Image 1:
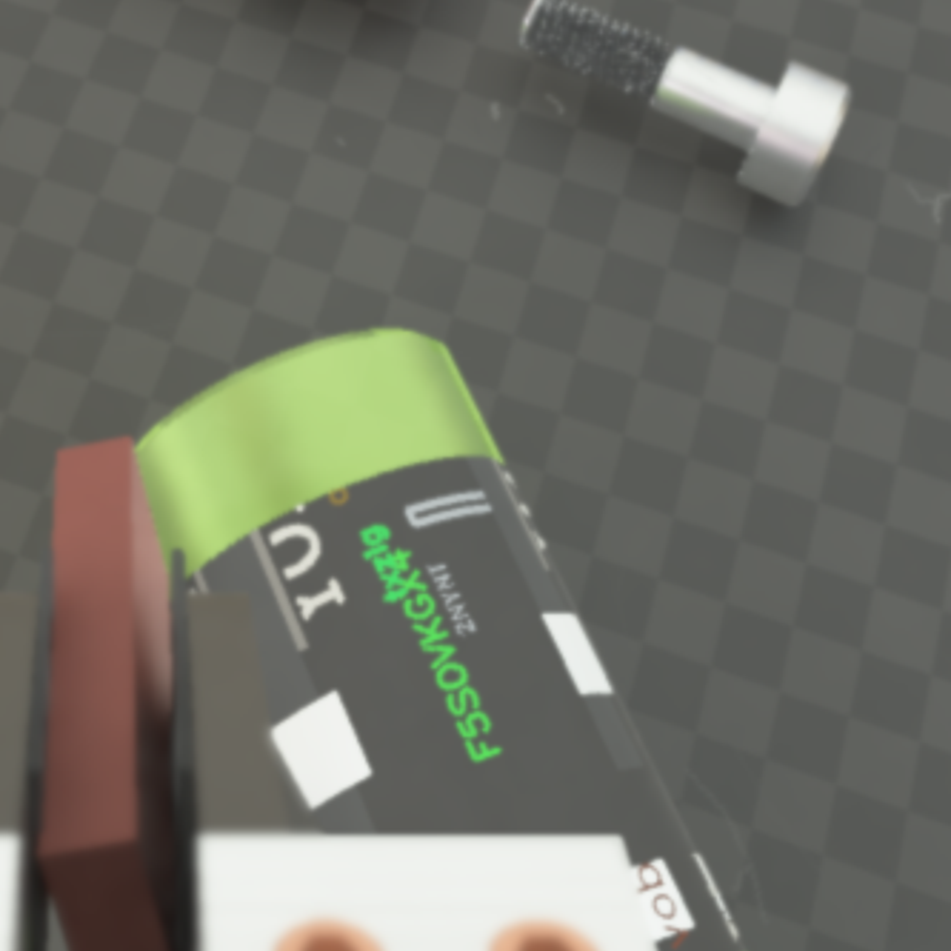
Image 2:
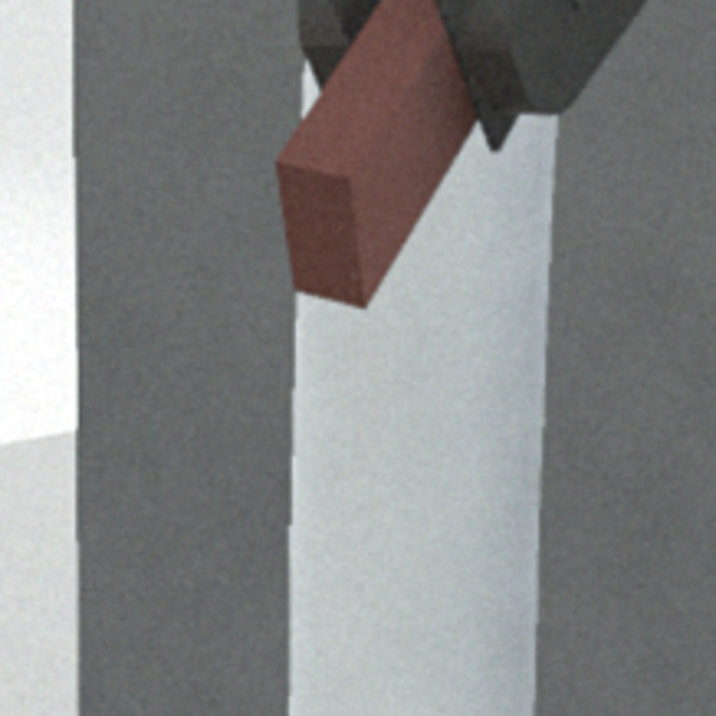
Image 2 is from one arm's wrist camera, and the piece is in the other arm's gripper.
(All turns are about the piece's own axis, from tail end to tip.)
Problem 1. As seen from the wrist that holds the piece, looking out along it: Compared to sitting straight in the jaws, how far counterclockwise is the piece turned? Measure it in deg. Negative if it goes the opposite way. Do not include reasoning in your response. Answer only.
13
